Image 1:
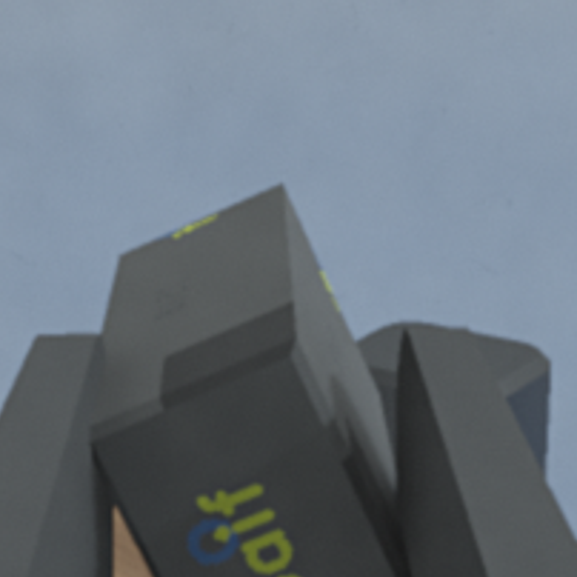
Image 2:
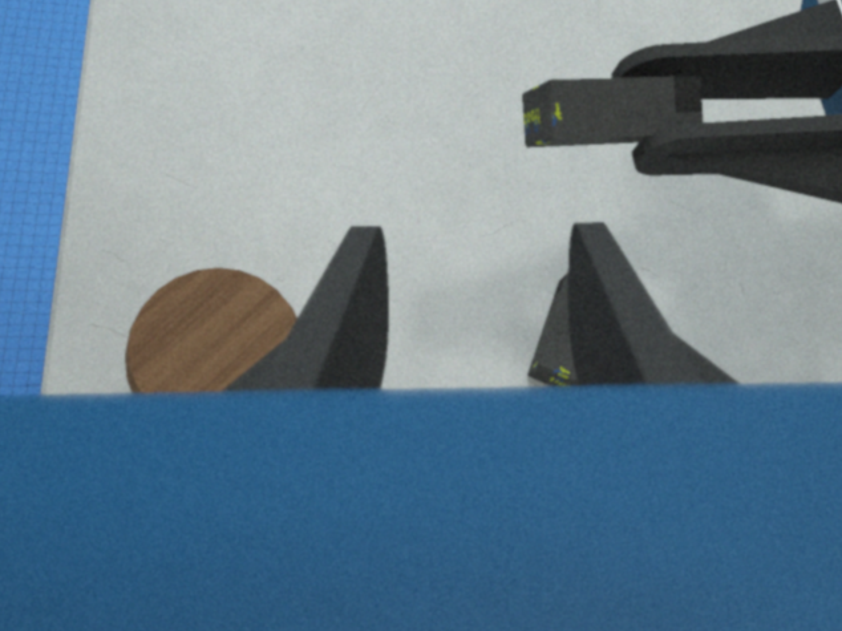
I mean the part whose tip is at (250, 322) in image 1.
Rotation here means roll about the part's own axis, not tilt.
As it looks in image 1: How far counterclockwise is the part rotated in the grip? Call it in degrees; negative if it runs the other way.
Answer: 23.4

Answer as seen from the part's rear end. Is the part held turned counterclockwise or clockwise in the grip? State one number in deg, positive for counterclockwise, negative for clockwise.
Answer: 23.4
